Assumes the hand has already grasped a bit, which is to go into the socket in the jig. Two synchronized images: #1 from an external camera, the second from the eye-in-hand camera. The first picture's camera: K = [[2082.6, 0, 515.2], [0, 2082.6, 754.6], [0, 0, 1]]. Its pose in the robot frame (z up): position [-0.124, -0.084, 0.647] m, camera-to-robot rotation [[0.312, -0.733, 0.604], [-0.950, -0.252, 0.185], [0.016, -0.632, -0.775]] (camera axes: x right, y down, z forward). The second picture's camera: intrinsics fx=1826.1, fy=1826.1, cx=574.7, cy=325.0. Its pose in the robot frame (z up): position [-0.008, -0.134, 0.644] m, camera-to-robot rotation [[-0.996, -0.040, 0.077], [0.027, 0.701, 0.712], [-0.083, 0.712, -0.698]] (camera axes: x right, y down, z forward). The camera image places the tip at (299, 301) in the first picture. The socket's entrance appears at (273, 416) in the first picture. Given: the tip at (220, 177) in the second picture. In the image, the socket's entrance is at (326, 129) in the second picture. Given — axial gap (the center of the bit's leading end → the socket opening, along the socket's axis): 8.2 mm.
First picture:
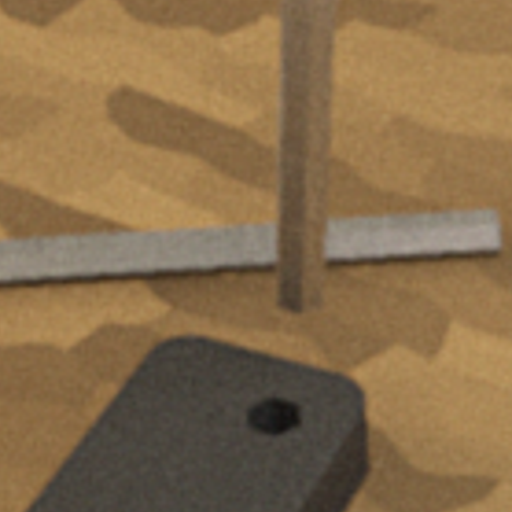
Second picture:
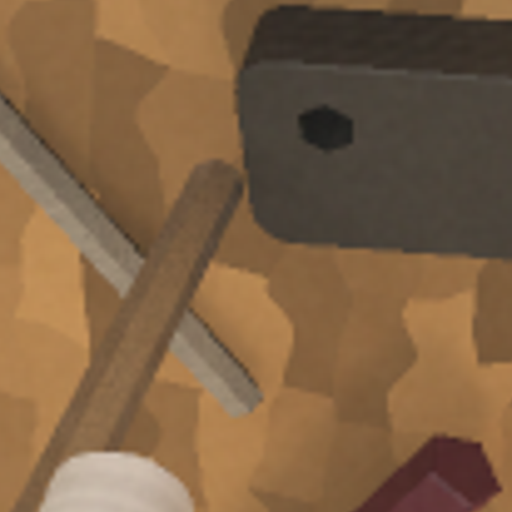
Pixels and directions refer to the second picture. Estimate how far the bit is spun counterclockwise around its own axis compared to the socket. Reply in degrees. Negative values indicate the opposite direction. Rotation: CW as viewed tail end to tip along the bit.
0
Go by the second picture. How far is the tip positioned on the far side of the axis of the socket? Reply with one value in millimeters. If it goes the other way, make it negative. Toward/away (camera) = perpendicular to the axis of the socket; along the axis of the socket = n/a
4.1
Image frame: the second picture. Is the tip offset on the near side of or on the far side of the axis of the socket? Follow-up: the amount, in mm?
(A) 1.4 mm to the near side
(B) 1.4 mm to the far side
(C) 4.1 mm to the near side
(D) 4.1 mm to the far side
D
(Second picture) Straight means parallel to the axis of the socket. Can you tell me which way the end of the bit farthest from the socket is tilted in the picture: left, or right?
Left
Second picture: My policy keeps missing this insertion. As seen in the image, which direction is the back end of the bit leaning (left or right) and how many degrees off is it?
Left, 6 degrees
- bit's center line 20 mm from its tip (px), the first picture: (304, 143)
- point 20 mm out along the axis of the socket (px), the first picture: (259, 271)
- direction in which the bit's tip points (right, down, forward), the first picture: [-0.10, 0.67, 0.74]
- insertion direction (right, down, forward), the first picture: [-0.02, 0.63, 0.77]
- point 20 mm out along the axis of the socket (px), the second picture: (291, 252)
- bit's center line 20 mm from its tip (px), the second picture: (159, 297)
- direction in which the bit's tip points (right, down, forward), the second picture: [0.16, -0.66, 0.73]
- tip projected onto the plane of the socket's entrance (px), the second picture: (236, 129)
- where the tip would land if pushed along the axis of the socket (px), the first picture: (303, 358)
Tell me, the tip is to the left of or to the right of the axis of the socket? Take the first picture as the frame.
right
